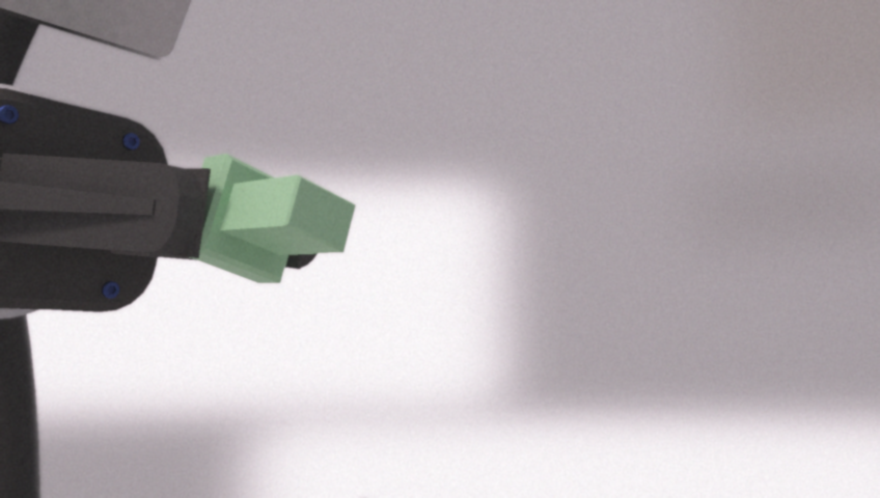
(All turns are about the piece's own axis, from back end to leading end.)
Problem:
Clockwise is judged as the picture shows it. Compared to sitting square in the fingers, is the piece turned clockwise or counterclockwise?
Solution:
Clockwise
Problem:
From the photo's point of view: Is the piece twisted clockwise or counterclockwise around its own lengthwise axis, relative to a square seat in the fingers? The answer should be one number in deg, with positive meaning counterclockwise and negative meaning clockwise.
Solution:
-13
